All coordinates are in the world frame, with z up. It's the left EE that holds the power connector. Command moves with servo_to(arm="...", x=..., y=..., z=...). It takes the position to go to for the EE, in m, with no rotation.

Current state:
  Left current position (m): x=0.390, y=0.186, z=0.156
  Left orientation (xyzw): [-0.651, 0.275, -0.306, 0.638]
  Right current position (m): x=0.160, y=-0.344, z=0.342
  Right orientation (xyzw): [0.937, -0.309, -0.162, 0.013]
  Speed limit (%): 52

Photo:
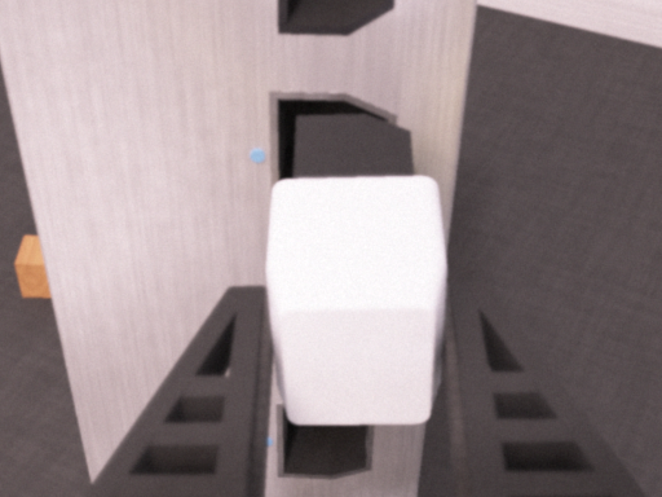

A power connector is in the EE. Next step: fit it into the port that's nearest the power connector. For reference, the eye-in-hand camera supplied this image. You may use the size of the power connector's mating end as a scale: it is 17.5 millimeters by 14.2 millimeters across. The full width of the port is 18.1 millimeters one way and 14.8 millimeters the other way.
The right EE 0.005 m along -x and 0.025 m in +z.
servo_to(arm="right", x=0.155, y=-0.344, z=0.367)
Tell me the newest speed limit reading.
52%
